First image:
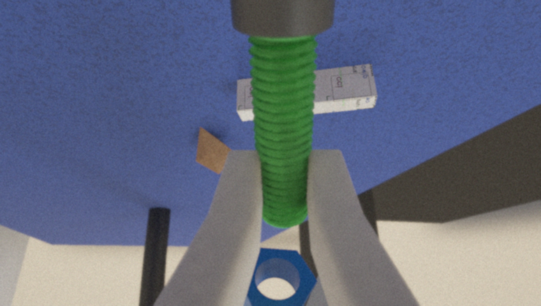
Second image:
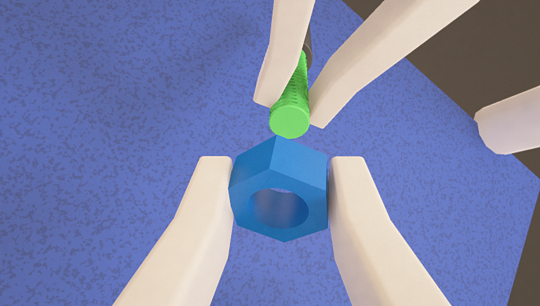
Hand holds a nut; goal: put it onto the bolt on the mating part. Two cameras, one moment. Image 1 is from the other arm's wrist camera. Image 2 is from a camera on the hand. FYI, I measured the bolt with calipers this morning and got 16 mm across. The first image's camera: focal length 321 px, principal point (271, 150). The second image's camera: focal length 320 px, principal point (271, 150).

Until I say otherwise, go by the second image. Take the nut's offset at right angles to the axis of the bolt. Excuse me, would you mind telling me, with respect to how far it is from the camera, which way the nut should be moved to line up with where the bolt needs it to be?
Farther from the camera
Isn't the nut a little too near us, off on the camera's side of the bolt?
Yes
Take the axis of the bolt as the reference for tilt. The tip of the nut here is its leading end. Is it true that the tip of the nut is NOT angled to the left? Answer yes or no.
yes
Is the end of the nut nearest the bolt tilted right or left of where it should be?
right
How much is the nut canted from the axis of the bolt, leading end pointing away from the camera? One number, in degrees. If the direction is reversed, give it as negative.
0
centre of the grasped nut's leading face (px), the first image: (277, 277)
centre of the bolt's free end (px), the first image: (283, 210)
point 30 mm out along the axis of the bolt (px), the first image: (284, 268)
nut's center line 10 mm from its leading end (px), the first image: (275, 292)
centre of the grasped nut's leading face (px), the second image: (283, 173)
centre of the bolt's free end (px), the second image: (289, 123)
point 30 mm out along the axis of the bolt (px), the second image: (287, 180)
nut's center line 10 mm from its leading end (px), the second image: (279, 199)
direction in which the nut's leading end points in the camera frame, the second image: [0.15, -0.64, 0.75]
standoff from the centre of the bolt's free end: 31.1 mm
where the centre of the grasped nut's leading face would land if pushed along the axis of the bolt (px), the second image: (286, 115)
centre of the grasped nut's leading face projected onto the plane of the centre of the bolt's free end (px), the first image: (275, 217)
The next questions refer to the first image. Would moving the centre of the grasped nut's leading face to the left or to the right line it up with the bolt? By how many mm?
2.6 mm right
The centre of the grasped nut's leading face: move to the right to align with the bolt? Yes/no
yes
